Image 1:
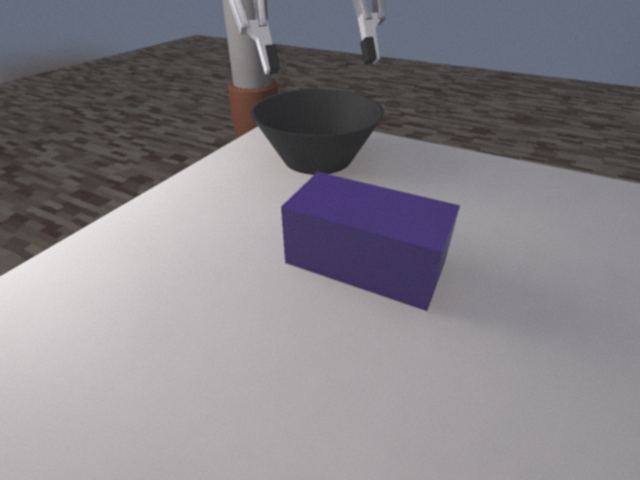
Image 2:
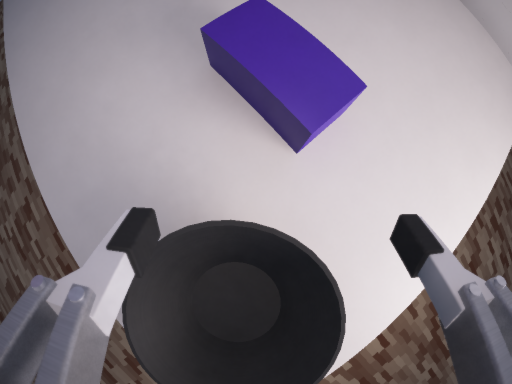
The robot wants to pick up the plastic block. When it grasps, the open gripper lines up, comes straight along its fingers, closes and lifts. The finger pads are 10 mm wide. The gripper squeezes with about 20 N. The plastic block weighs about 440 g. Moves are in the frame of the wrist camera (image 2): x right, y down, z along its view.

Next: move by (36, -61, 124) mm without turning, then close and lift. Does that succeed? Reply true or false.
false

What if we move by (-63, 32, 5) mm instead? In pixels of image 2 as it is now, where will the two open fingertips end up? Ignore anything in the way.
(56, 279) and (226, 308)

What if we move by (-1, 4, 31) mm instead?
(181, 222) and (359, 226)
